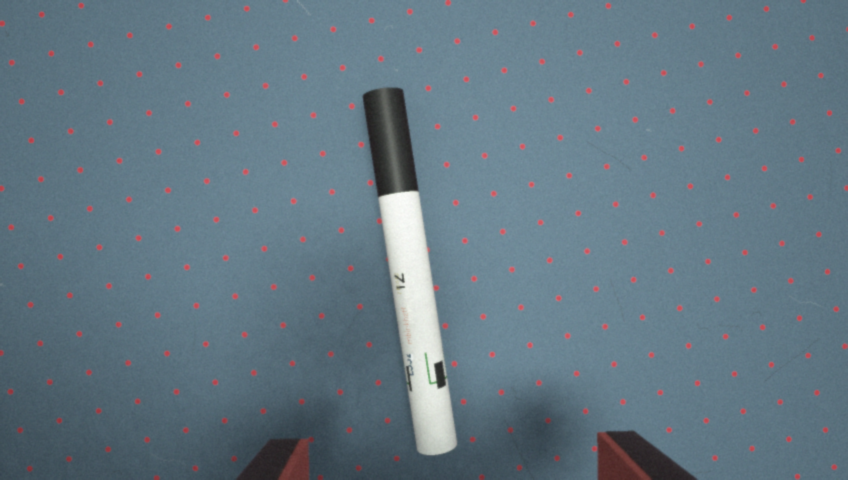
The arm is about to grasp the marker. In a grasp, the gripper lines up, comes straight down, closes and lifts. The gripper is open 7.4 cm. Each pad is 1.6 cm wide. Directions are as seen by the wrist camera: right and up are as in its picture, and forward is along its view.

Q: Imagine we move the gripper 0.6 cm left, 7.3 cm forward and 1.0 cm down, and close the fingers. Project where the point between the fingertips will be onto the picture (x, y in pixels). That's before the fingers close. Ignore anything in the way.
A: [428, 410]

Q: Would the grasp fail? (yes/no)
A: no

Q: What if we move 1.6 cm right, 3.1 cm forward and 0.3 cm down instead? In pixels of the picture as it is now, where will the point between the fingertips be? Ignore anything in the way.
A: [497, 432]

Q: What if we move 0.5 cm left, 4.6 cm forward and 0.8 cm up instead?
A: [432, 383]
